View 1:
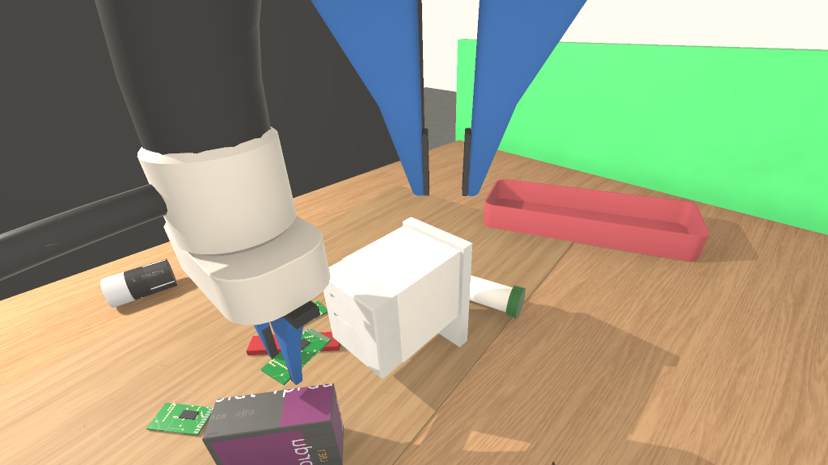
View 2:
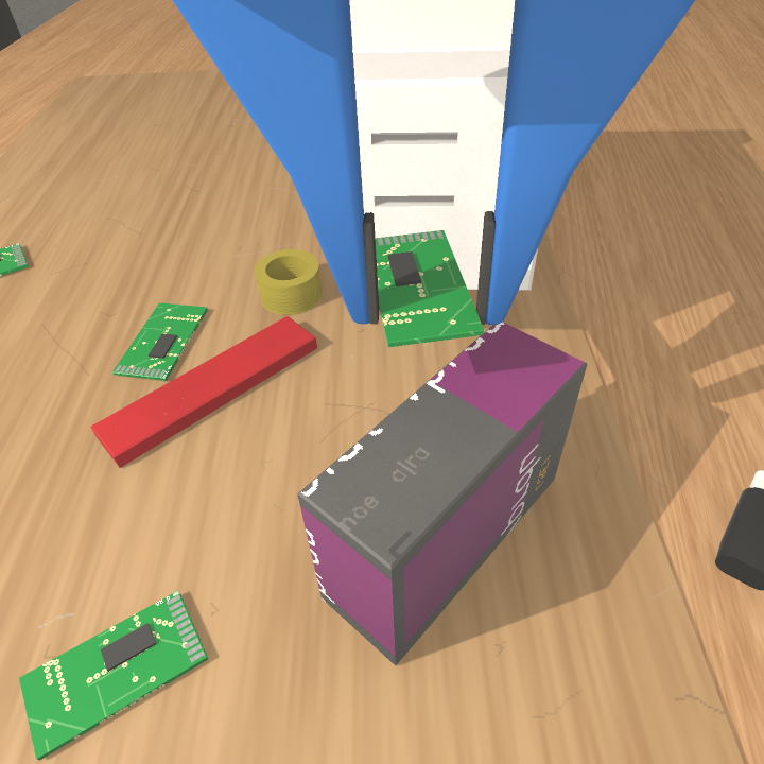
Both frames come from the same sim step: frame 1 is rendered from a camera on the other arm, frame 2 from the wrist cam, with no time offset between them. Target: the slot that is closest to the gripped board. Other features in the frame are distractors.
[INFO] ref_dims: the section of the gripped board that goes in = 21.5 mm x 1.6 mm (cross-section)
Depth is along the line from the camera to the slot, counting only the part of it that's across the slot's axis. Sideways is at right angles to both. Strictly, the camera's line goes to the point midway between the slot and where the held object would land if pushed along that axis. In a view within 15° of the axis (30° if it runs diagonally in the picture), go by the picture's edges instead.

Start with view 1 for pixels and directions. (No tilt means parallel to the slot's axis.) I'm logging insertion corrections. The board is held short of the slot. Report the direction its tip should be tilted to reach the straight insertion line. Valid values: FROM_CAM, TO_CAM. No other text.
TO_CAM
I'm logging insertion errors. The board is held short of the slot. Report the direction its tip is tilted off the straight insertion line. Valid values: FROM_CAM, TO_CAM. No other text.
FROM_CAM
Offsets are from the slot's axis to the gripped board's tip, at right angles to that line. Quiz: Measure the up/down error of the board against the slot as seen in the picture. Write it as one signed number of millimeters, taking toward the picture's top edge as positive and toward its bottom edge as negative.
+1.5 mm
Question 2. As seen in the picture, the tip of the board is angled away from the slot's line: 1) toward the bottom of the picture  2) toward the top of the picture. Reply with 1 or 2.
2
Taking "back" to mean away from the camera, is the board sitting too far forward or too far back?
too far back
